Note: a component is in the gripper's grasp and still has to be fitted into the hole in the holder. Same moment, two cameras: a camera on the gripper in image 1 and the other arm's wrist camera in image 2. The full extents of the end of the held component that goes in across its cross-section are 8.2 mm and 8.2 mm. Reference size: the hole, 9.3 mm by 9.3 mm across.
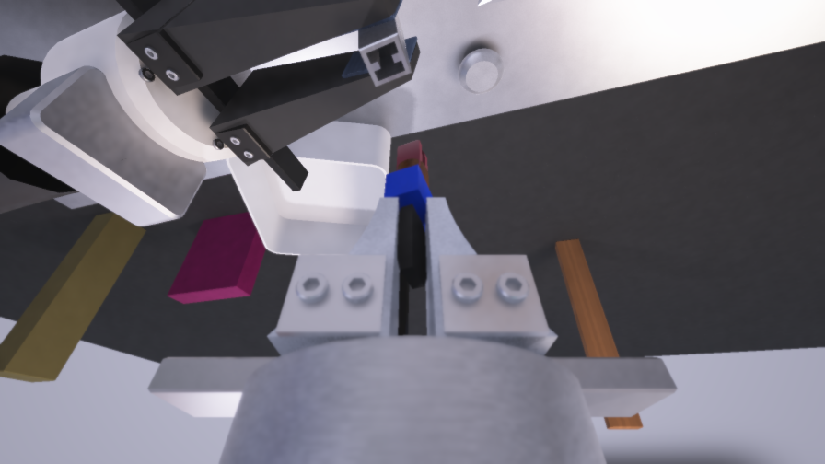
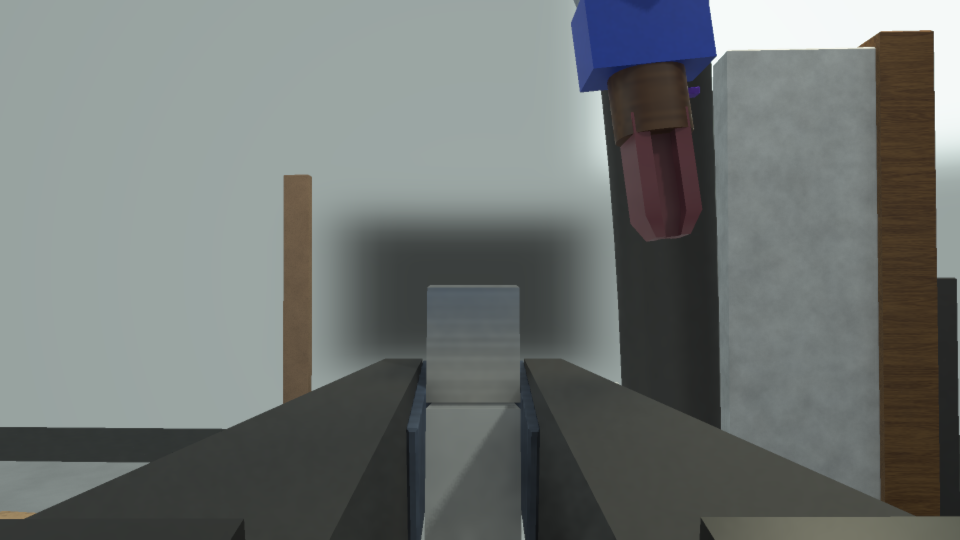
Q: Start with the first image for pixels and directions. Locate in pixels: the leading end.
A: (412, 148)
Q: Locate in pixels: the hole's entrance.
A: (386, 62)
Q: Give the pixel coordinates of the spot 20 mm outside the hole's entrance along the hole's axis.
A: (390, 96)
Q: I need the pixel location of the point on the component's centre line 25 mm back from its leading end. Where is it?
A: (412, 192)
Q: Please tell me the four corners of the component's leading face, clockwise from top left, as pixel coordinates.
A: (403, 144), (416, 140), (421, 151), (408, 155)
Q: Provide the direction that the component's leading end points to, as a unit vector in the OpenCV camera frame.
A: [0.00, -0.73, 0.68]
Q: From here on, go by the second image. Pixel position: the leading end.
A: (667, 237)
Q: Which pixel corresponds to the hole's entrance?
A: (473, 289)
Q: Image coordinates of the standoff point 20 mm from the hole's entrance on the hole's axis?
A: (473, 158)
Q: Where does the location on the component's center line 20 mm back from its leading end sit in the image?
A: (649, 104)
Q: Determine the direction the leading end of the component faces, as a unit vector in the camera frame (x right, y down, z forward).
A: [0.12, 0.99, -0.07]
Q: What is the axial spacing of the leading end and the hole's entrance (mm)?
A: 7.5
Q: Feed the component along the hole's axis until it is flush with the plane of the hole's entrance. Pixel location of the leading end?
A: (670, 288)
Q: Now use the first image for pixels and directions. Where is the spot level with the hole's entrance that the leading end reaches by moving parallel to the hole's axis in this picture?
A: (410, 135)
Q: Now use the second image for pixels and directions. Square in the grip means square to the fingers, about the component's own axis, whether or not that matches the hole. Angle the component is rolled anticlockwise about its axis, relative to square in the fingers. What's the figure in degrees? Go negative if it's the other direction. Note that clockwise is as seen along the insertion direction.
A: 21
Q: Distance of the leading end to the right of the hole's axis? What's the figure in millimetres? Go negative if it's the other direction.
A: 28.4
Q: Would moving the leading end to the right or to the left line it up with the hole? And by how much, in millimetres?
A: 28.4 mm left
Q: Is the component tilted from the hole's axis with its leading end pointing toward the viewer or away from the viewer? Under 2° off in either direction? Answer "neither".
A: Away
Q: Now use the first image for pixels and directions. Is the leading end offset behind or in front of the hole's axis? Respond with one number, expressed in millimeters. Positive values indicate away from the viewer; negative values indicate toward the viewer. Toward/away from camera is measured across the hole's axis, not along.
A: 28.1
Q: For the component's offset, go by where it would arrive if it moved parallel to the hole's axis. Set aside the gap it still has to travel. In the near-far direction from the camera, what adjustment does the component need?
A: Move it nearer the camera.
